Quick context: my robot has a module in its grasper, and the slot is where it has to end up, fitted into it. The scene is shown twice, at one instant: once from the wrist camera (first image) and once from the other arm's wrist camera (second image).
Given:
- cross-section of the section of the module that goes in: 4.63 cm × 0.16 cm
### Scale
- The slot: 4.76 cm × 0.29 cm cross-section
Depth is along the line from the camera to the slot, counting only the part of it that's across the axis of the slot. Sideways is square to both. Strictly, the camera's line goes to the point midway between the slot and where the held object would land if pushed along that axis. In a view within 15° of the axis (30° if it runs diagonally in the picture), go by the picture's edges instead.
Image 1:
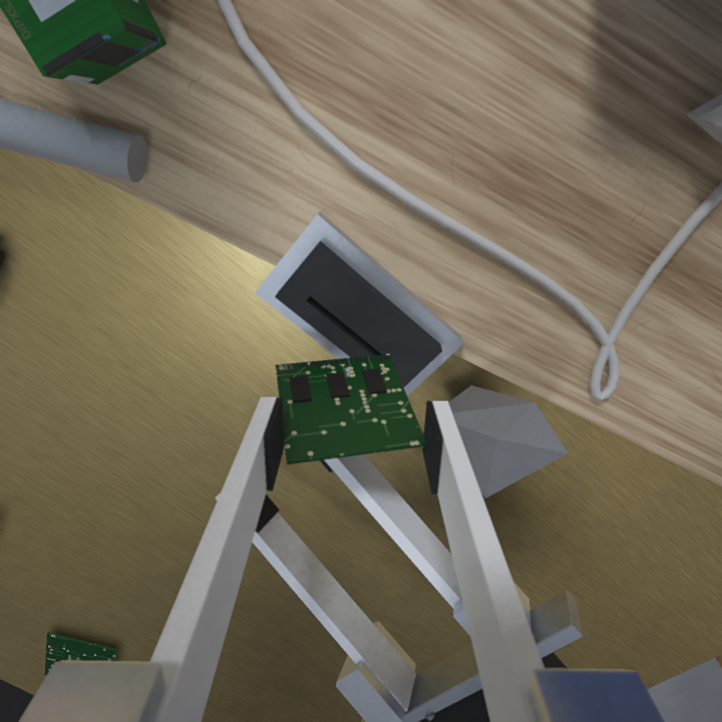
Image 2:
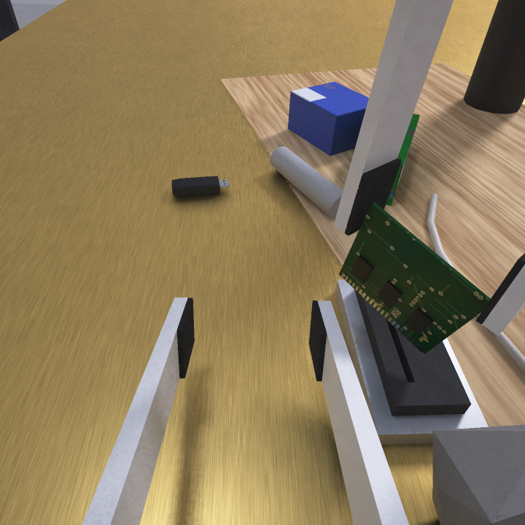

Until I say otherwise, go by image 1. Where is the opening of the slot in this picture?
(352, 334)

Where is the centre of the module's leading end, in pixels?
(333, 360)

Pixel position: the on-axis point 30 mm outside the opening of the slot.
(346, 366)

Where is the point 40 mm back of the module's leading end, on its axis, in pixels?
(352, 431)

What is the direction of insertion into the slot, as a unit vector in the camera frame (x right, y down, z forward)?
[0.05, -0.44, 0.90]

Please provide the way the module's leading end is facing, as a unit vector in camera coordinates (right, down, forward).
[-0.21, -0.61, 0.77]

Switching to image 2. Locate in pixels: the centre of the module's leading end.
(380, 311)

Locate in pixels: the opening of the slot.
(394, 334)

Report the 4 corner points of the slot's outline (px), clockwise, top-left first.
(377, 294), (383, 294), (415, 382), (407, 382)

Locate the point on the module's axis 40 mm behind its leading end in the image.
(417, 265)

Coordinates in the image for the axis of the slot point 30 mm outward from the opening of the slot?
(413, 284)

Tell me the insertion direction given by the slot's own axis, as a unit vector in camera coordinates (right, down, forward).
[-0.03, 0.74, 0.67]

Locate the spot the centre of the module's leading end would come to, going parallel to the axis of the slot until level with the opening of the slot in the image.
(373, 332)

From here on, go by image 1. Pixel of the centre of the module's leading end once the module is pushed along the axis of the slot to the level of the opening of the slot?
(336, 346)

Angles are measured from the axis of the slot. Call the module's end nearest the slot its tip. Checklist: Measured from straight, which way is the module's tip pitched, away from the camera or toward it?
The tip is pitched 10° toward the camera.

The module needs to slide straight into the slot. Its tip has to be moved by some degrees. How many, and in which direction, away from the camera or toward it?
10 degrees, away from the camera.

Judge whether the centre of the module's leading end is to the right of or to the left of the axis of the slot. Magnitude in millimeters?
left, 5.4 mm

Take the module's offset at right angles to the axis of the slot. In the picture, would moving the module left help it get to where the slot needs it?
No

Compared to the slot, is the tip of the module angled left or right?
Left.

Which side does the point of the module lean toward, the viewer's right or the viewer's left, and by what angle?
The viewer's left, 17°

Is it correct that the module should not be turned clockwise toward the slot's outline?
No

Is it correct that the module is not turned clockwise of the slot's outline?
Yes

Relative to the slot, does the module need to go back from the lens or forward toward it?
Forward toward the lens, 7.1 mm.

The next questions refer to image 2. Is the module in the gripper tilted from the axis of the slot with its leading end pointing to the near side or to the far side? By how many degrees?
far side, 17 degrees

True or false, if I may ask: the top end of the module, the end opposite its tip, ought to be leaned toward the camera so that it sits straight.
False
